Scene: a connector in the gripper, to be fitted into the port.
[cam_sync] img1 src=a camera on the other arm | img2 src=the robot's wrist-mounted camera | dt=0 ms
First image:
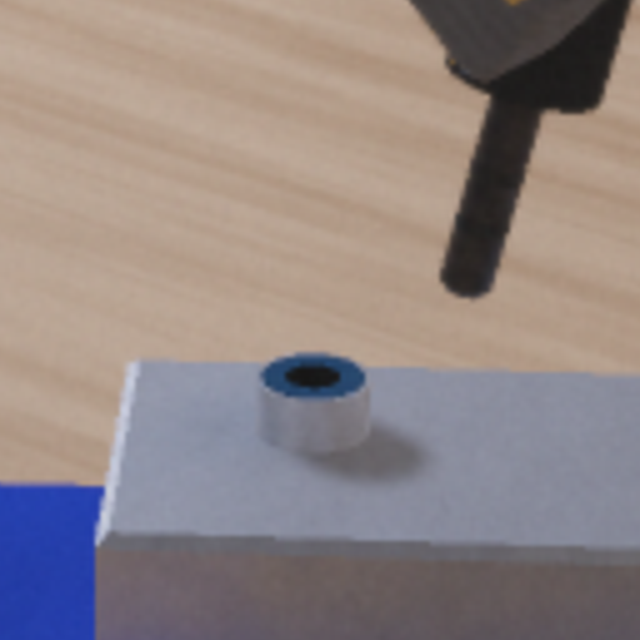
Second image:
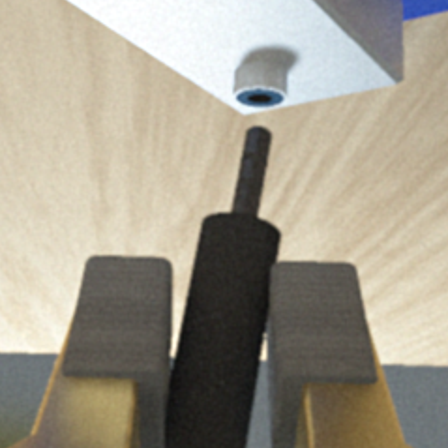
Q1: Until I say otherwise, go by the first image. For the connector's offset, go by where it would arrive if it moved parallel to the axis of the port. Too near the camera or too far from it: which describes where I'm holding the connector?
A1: Too near the camera.
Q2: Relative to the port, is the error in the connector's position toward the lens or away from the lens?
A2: Toward the lens
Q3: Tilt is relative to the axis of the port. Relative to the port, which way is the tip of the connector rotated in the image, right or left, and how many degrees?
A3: Left, 12.5 degrees
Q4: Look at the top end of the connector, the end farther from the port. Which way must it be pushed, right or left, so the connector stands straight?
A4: Left
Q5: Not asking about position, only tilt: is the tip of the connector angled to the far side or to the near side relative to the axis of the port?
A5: Near side
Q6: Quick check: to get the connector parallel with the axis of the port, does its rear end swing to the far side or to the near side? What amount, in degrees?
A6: 2.6° to the near side
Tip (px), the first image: x=463, y=290
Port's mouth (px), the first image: x=313, y=377
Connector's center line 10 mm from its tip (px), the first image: x=505, y=142
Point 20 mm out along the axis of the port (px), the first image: x=320, y=87
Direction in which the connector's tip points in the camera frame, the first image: [-0.23, 0.82, 0.52]
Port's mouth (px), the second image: x=259, y=98
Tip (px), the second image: x=259, y=130
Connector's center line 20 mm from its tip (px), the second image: x=232, y=275
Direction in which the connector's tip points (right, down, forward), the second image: [0.16, -0.91, 0.39]
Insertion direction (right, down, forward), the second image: [0.02, -0.97, 0.23]
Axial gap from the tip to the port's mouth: 9 mm
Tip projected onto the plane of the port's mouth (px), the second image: x=261, y=65
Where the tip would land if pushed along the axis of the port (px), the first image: x=456, y=417
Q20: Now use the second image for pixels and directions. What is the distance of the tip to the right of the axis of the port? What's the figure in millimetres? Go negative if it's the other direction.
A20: 0
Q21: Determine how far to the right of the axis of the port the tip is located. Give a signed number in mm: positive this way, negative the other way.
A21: 0
